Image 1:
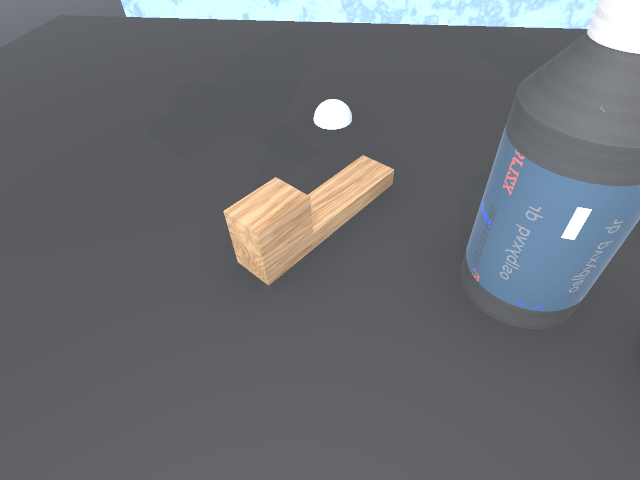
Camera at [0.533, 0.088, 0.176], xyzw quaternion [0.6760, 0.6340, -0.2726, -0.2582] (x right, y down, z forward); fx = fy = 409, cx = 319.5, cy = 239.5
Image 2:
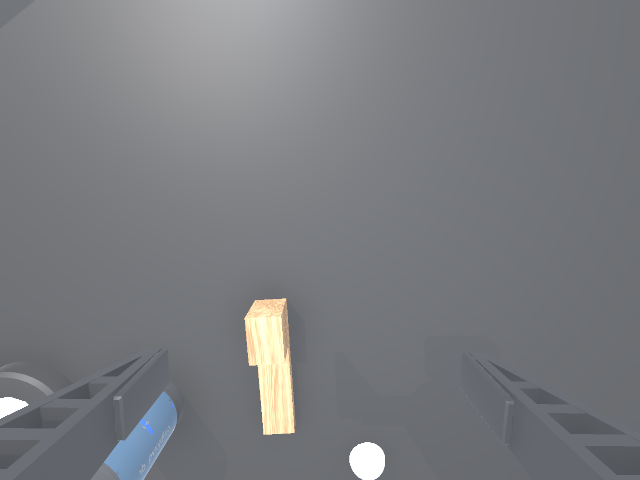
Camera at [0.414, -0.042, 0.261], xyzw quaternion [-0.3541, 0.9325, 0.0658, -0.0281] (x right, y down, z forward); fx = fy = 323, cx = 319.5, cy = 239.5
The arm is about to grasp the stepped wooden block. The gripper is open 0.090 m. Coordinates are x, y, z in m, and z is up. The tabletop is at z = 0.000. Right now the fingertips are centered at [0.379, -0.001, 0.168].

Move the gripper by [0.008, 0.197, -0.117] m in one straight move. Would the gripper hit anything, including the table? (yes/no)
yes
